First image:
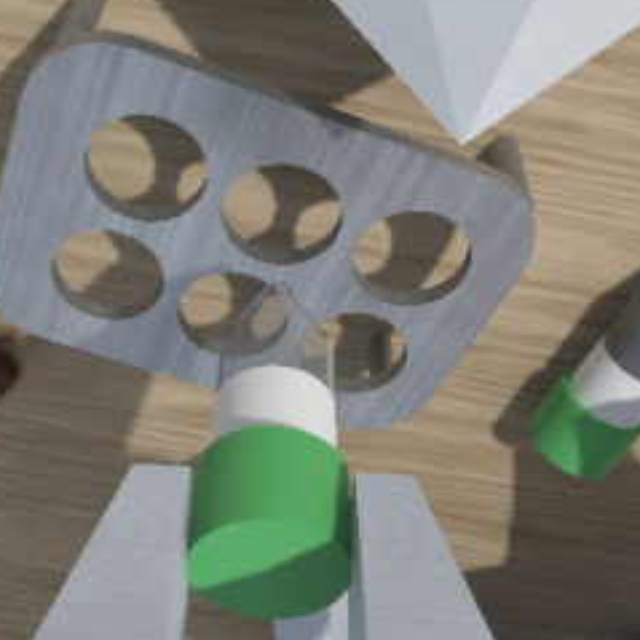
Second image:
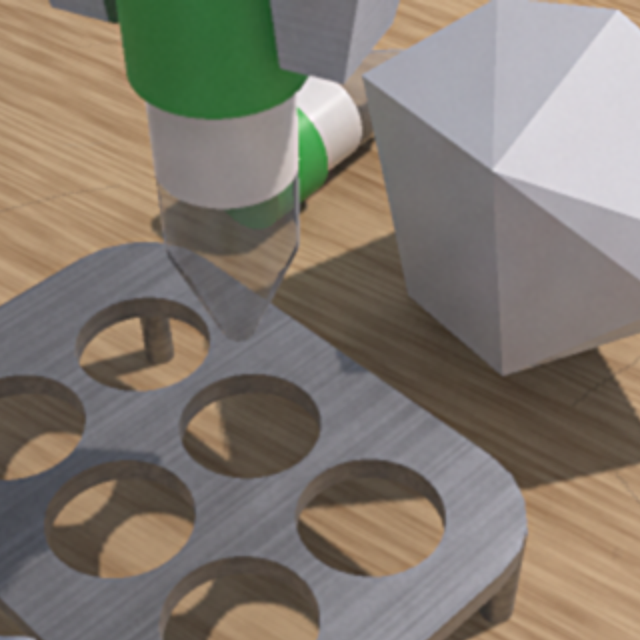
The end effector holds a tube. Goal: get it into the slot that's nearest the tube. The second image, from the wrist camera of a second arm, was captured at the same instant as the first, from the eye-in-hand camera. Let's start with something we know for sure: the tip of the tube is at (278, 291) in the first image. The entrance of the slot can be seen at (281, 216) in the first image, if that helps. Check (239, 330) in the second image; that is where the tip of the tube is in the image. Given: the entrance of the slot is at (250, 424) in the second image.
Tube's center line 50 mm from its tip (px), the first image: (269, 557)
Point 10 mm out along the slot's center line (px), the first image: (280, 253)
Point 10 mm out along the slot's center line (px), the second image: (245, 373)
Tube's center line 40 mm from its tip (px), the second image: (217, 45)
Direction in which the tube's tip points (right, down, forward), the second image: [-0.01, 0.61, 0.79]
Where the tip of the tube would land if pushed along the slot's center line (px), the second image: (247, 428)
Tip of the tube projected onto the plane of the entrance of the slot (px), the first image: (281, 220)

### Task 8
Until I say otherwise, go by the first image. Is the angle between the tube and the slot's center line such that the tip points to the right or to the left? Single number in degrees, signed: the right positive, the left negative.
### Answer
0

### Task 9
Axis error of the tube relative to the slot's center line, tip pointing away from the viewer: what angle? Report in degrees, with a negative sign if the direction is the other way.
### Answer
0

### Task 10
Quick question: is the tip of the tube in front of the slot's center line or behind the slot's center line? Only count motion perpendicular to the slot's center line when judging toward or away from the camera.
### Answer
Behind
